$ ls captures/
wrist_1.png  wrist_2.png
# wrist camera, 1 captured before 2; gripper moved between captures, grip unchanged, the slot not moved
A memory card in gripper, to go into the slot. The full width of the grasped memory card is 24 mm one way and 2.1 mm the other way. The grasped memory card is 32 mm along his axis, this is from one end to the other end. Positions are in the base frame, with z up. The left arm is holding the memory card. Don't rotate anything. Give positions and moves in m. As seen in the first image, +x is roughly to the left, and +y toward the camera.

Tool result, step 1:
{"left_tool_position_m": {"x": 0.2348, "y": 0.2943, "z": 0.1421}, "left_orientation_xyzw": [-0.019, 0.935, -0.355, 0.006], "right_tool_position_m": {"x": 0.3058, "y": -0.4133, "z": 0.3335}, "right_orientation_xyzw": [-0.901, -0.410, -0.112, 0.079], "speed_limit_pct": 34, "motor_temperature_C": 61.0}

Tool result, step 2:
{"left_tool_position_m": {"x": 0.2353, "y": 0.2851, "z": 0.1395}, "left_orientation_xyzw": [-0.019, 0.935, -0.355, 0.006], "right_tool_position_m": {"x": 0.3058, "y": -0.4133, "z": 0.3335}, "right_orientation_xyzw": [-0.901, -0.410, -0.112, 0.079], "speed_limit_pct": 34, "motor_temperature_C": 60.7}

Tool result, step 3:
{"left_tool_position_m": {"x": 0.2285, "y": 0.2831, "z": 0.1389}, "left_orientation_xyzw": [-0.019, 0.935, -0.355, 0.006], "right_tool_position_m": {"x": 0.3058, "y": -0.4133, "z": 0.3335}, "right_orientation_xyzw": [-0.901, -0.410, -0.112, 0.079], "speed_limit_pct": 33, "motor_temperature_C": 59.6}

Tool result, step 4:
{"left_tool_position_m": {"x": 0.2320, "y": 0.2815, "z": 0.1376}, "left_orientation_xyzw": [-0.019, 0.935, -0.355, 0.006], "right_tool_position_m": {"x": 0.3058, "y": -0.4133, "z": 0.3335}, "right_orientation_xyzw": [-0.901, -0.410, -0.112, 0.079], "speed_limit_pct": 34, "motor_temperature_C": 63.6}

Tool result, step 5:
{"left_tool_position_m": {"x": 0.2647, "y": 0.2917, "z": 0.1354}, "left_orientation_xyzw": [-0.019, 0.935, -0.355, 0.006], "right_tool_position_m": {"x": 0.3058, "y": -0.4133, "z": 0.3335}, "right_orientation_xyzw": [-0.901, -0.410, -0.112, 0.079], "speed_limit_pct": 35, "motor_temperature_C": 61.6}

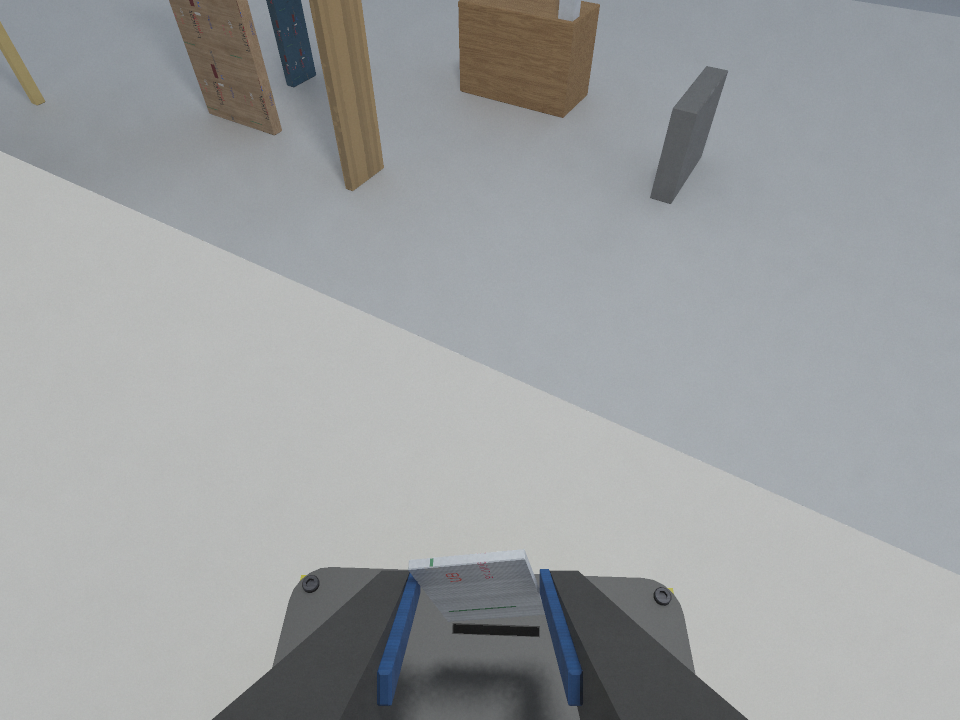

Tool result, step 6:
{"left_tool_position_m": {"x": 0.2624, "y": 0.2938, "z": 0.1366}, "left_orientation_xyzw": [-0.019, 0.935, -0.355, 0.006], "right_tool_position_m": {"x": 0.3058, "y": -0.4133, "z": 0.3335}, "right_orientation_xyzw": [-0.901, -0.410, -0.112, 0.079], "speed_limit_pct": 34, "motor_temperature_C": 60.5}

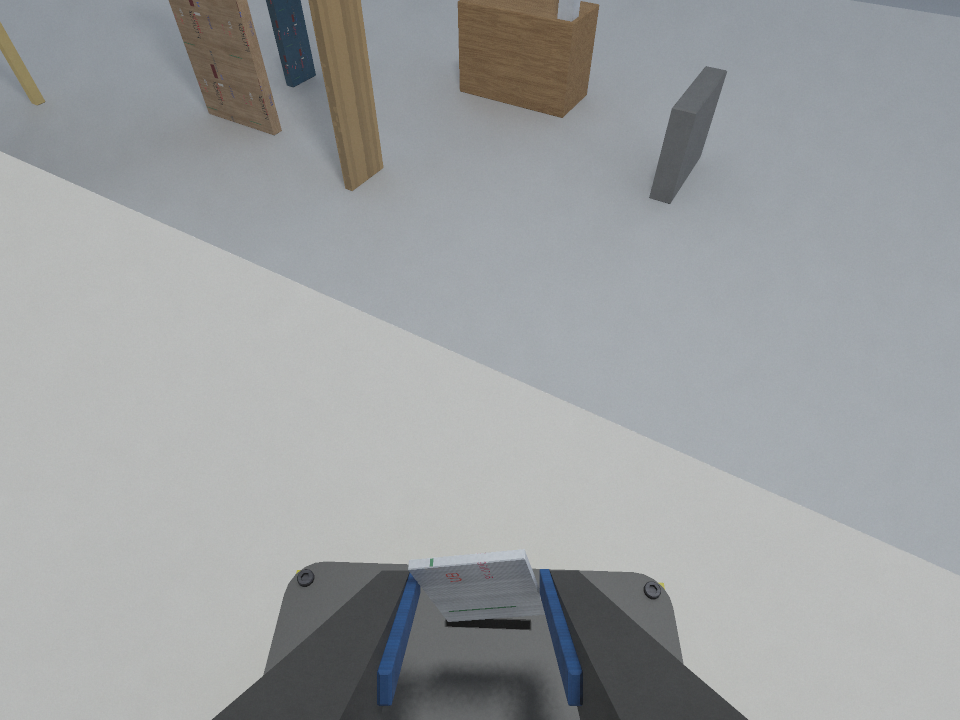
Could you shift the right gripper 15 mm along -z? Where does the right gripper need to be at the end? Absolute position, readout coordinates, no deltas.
{"x": 0.3058, "y": -0.4133, "z": 0.3185}
